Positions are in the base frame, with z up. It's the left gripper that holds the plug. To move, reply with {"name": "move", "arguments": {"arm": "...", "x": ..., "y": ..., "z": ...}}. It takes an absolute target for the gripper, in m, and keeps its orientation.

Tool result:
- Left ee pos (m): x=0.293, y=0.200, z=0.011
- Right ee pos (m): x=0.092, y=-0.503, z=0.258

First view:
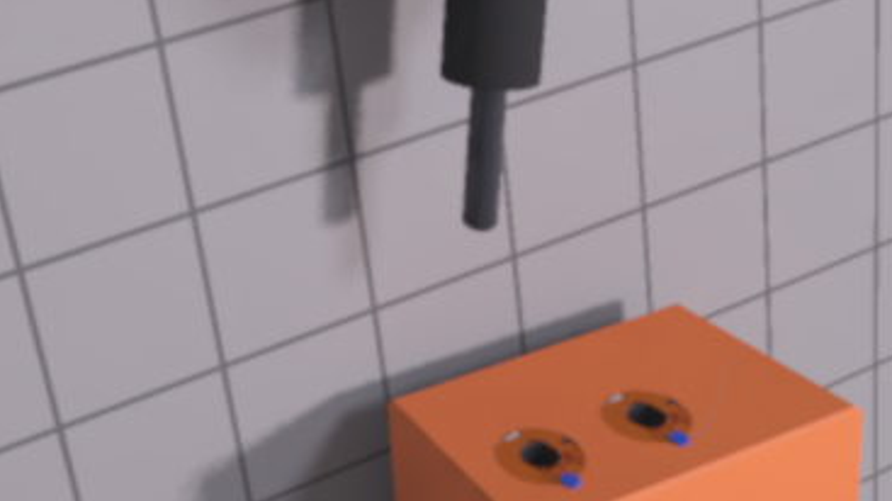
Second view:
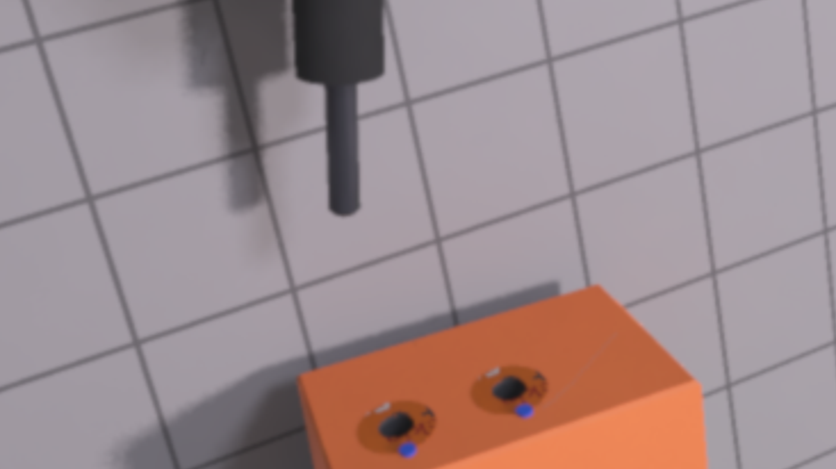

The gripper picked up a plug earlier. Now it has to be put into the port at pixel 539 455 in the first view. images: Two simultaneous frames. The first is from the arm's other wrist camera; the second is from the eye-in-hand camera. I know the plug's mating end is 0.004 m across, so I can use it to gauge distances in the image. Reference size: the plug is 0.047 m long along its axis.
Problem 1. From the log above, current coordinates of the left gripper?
x=0.293, y=0.200, z=0.011
